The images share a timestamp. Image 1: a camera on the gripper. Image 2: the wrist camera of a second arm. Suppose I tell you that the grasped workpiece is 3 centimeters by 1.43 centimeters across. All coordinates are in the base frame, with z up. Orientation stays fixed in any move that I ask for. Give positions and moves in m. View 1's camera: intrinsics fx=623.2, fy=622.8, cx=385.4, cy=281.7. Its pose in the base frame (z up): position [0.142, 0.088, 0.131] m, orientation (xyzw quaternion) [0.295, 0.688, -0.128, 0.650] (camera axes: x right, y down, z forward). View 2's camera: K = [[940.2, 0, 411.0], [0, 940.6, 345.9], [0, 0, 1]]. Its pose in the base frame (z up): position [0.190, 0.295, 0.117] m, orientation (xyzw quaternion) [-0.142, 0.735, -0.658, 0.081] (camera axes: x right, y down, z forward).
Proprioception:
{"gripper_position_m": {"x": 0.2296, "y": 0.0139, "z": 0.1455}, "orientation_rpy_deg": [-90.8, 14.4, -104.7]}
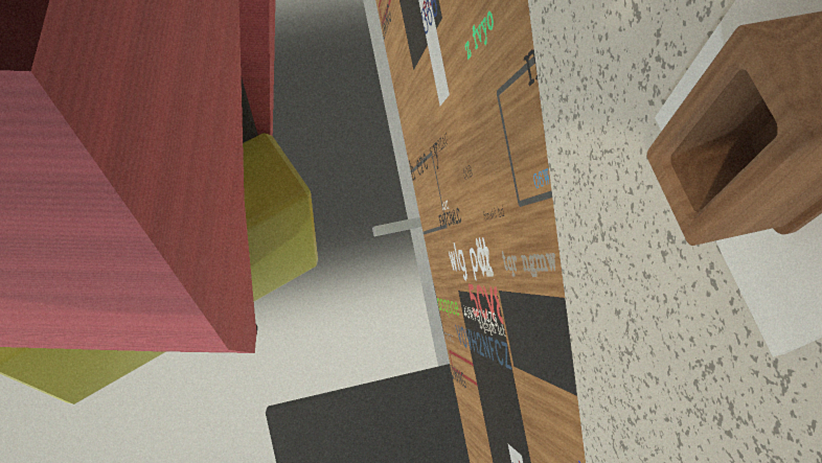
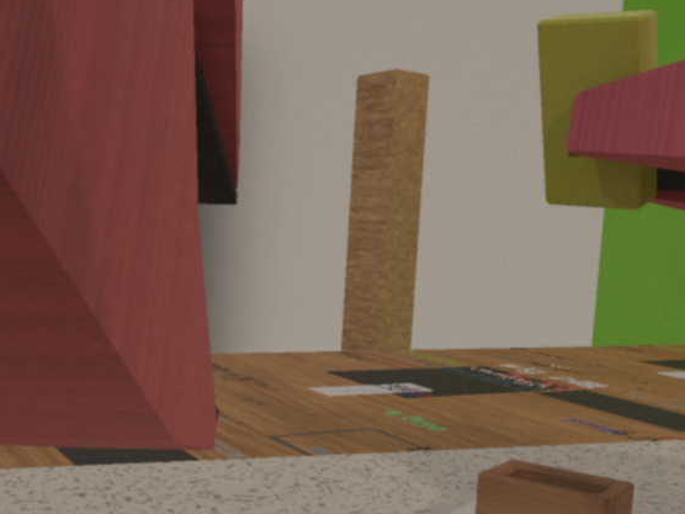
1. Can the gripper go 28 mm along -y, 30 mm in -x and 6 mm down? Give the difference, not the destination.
{"x": -0.0300, "y": -0.0280, "z": -0.0060}
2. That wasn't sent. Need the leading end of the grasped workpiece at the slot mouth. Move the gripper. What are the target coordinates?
{"x": 0.2352, "y": 0.0155, "z": 0.0603}
